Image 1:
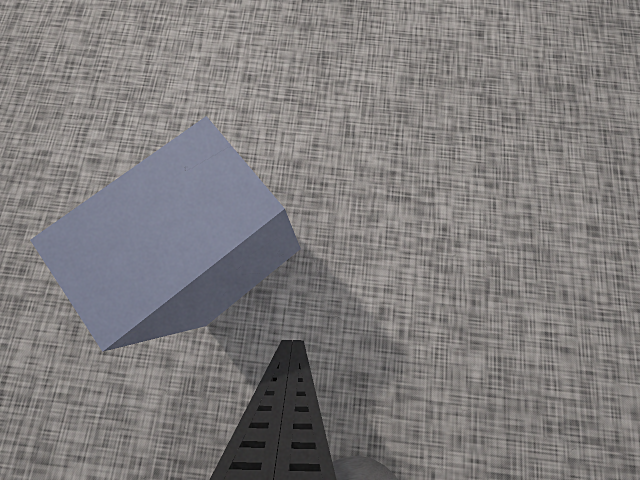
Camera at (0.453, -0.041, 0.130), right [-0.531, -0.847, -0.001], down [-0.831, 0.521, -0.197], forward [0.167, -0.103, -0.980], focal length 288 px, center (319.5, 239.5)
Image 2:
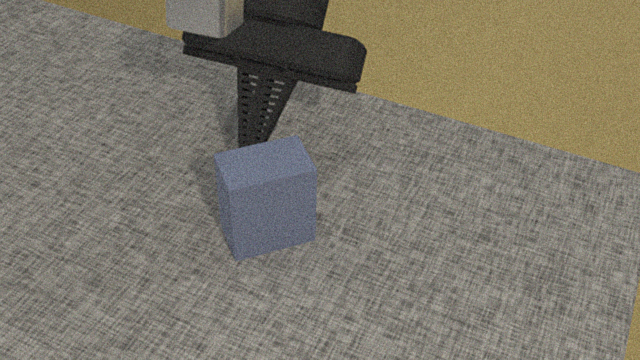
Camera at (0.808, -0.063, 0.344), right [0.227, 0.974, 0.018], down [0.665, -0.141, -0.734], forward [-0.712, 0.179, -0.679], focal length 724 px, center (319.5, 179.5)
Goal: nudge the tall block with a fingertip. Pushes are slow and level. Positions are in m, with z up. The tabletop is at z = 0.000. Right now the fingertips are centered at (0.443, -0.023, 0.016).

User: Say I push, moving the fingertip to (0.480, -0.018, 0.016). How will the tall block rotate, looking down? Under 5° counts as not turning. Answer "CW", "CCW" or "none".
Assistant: none

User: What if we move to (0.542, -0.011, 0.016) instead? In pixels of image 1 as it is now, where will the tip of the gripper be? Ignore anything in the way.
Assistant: (150, 156)

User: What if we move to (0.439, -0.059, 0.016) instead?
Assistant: (379, 302)
